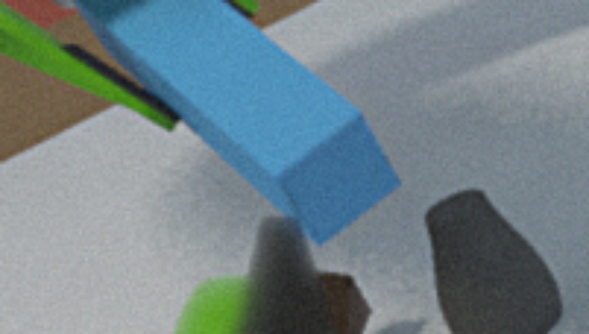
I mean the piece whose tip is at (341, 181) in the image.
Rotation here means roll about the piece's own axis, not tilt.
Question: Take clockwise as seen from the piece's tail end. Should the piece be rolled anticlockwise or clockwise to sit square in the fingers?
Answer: Clockwise

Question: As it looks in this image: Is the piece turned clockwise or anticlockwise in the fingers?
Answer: Clockwise
